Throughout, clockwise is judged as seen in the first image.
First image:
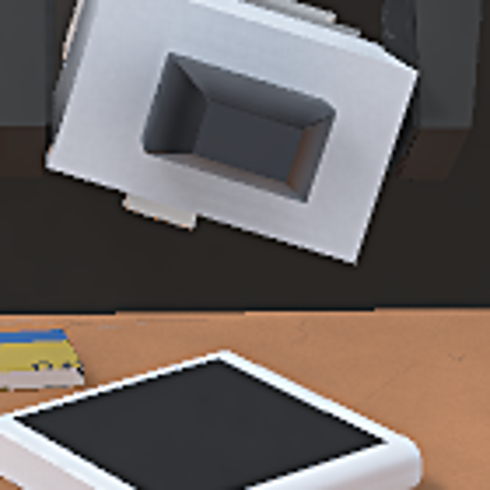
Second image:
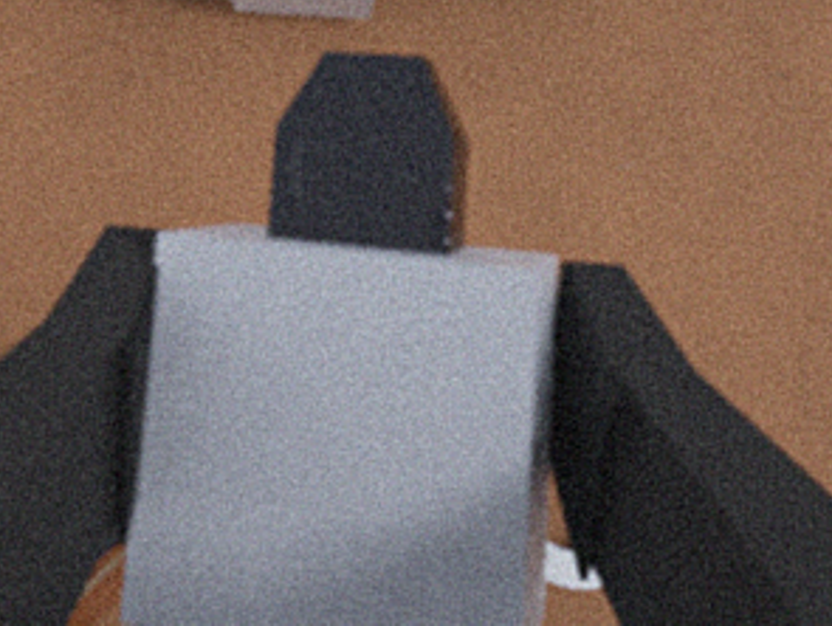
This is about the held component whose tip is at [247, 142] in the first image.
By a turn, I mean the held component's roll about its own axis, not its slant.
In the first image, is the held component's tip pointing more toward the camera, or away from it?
toward

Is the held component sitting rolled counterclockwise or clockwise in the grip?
clockwise
